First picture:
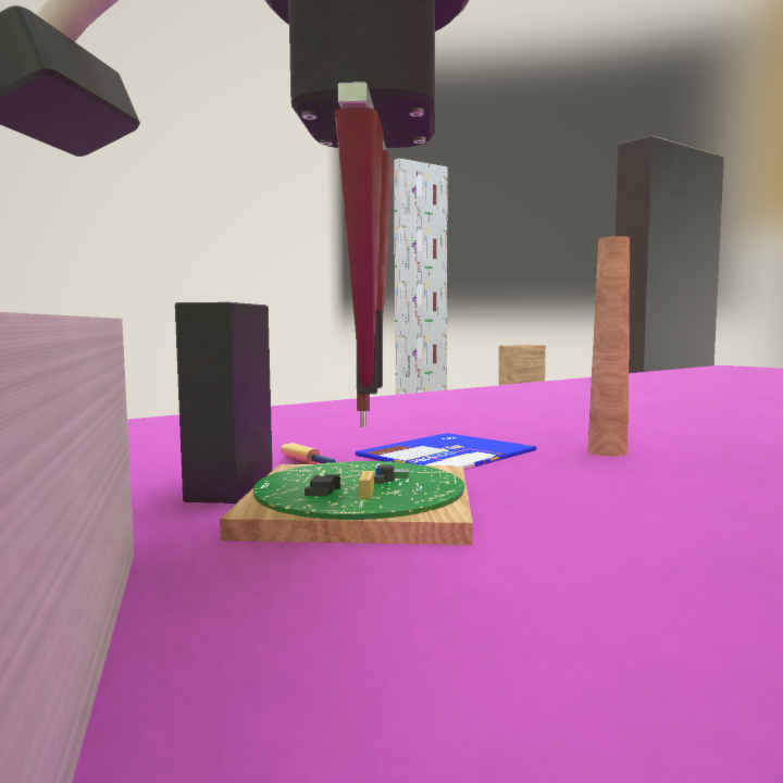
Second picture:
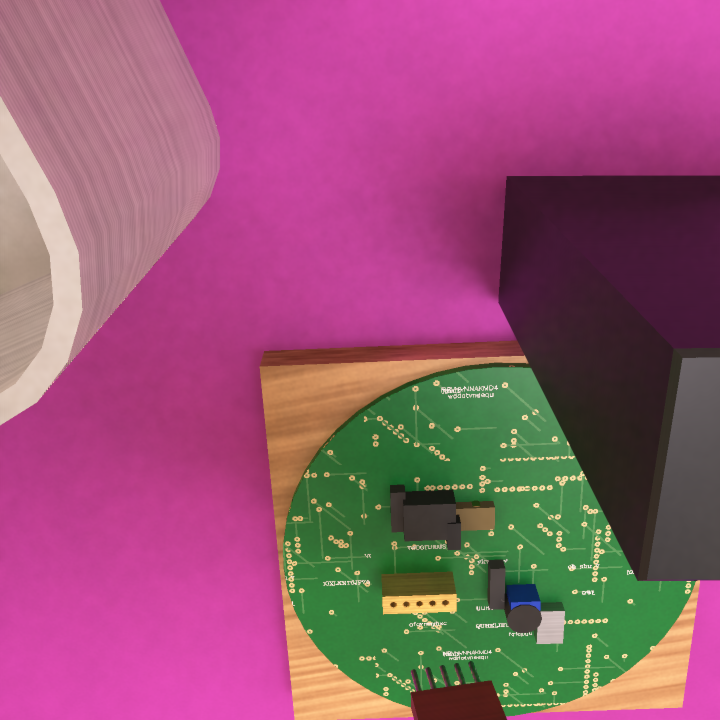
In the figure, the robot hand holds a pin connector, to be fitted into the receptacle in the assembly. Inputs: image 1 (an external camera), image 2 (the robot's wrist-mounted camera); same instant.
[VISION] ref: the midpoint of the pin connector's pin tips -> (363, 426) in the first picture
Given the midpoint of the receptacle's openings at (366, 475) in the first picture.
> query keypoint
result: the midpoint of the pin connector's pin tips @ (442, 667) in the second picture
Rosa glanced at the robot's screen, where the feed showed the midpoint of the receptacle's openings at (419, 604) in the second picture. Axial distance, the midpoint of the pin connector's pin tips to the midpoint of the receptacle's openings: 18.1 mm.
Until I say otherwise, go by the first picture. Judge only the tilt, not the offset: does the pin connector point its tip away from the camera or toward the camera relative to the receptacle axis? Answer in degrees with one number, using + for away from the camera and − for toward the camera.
-8

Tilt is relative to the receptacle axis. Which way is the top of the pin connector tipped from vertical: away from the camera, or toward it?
away

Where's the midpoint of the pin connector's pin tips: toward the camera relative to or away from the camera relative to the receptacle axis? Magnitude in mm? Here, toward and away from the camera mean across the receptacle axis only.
away, 2.8 mm

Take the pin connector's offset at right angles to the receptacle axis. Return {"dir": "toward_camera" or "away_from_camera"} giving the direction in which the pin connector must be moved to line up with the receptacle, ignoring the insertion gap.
{"dir": "toward_camera"}

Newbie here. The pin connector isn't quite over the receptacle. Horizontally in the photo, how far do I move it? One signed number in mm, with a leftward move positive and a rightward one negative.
-0.9 mm

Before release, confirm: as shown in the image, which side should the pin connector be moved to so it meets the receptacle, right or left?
Right

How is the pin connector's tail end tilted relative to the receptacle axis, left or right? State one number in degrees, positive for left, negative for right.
0

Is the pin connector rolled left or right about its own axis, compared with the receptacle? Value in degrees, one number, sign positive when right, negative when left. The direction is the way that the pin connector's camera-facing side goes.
0

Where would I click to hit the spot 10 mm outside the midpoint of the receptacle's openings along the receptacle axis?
(366, 449)

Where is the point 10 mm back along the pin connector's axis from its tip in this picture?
(363, 400)

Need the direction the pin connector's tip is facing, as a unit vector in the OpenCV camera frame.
[0.00, 1.00, -0.04]

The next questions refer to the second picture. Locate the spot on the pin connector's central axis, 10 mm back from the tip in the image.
(457, 711)

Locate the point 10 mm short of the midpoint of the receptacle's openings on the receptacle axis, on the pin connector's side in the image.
(423, 640)

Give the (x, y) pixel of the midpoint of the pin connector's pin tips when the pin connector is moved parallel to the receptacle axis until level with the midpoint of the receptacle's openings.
(433, 598)

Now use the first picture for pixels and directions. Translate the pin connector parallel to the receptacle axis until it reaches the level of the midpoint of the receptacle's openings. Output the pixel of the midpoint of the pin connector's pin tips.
(364, 473)

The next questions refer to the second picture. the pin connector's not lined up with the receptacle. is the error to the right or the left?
to the right

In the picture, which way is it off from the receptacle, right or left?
right
